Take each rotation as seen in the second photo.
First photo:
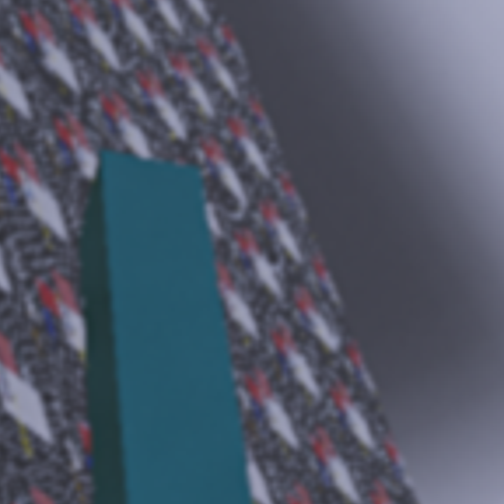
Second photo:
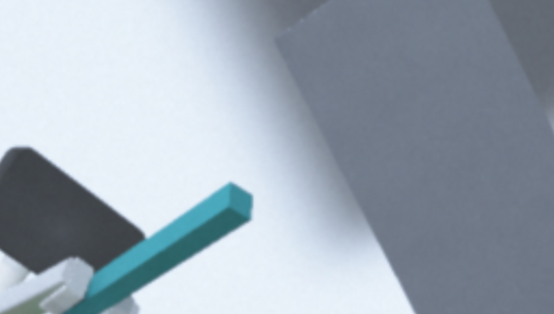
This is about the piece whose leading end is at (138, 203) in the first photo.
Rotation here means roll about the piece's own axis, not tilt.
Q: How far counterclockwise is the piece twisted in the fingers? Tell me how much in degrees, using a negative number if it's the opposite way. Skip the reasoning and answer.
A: +12.2
